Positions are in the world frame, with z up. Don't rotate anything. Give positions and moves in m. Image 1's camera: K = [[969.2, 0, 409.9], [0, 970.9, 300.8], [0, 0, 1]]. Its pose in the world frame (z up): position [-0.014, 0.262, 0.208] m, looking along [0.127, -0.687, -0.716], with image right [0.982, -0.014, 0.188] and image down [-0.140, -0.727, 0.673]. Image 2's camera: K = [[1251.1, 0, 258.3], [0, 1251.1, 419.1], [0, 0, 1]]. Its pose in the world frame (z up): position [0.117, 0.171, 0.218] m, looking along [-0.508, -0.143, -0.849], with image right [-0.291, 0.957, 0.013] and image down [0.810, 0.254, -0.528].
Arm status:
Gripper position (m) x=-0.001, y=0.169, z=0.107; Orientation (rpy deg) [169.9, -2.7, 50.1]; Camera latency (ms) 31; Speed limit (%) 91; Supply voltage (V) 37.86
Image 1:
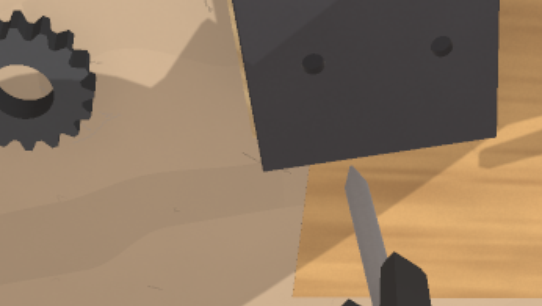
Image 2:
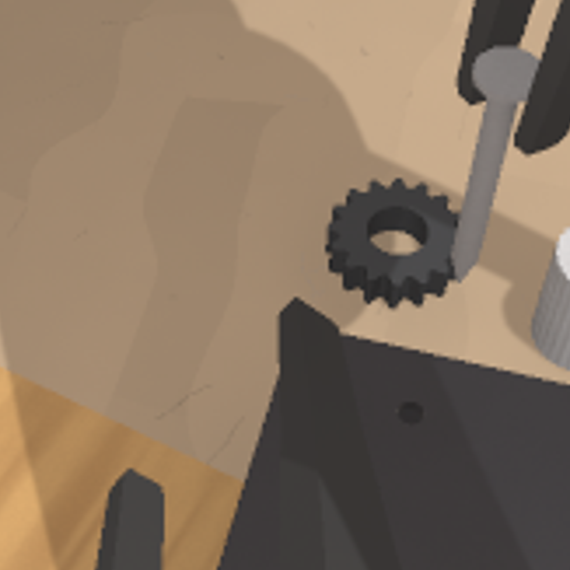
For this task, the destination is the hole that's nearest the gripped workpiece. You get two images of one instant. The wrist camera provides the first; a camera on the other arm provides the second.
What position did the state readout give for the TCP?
x=-0.001, y=0.169, z=0.107

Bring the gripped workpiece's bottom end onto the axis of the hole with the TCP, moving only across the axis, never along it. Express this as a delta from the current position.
x=-0.002, y=-0.003, z=0.000
